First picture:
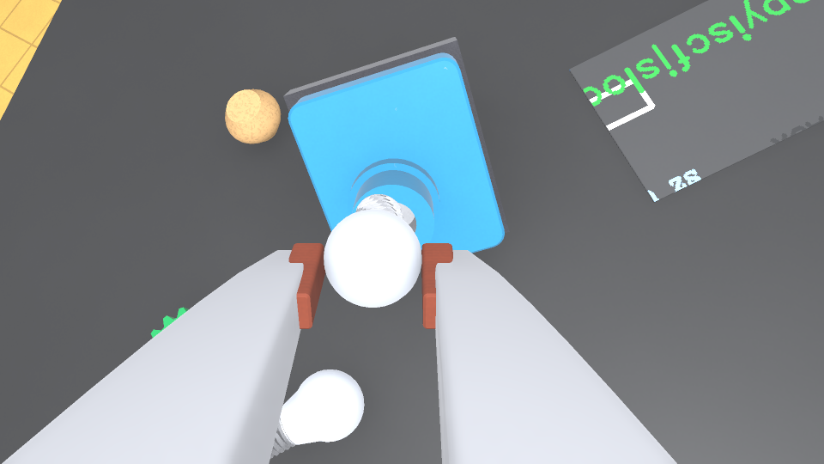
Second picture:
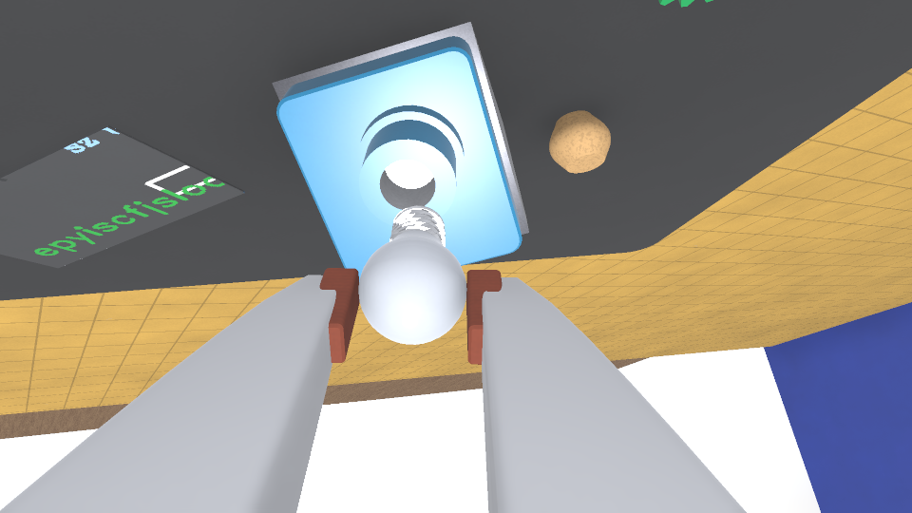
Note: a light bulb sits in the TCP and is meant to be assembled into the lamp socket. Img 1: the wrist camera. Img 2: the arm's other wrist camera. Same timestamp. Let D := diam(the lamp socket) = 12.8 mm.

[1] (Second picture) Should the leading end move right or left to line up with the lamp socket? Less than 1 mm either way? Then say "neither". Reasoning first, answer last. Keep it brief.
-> Leading end at (418, 228), lamp socket at (407, 185)
Gap along the axis ≈ 9.3 mm
Pushed straight in, it lands at (420, 209)
Its miss has a component of 15.8 px right
Scale that way ≈ 4.33 px/mm
Offset = 15.8 / 4.33 = 3.6 mm
Final answer: Left

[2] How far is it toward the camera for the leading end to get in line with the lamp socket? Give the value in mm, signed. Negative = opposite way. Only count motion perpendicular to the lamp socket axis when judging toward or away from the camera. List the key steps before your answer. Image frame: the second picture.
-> The second picture: leading end at (418, 228), lamp socket at (407, 185)
The first picture: leading end at (379, 215), lamp socket at (392, 224)
Let g be the gap along the axis, d the offset away from the second picture's camera, and s the offset to the right in the second picture
s ≈ 3.6 mm
In the second picture it looks 9.0 mm out along the axis: 0.42 g + 0.91 d - 0.02 s = 9.0
In the first picture it looks -2.0 mm out along the axis: 0.37 g - 0.93 d - 0.03 s = -2.0
Solving: g = 9.2 mm, d = 5.7 mm
Final answer: 5.7
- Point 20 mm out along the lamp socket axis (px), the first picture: (389, 256)
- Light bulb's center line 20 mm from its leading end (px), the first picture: (374, 248)
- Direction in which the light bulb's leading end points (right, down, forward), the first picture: [0.00, -0.38, 0.92]
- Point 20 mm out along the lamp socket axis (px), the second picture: (401, 226)
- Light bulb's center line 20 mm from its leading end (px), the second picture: (414, 276)
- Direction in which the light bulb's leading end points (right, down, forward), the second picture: [0.00, -0.51, 0.86]
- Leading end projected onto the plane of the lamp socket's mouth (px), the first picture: (381, 202)

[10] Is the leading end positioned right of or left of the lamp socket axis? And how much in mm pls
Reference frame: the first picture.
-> 3.6 mm left

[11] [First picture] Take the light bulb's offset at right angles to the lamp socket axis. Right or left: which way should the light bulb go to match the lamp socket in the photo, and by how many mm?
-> Right, 3.6 mm
